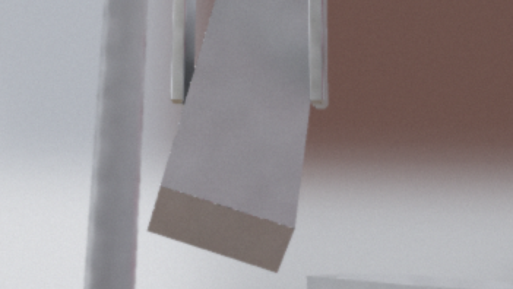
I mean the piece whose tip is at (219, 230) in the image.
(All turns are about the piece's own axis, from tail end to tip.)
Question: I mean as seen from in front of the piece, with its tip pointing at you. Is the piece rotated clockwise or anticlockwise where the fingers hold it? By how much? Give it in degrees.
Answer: 21° clockwise
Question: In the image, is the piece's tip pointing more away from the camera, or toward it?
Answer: Toward
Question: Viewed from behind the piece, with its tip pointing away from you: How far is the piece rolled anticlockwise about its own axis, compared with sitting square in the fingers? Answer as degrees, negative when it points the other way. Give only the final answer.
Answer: 21
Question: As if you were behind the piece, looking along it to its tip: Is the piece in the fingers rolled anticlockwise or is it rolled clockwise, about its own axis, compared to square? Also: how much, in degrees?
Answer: 21° anticlockwise
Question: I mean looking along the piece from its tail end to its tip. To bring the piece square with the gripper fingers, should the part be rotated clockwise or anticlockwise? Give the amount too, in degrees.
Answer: 21° clockwise
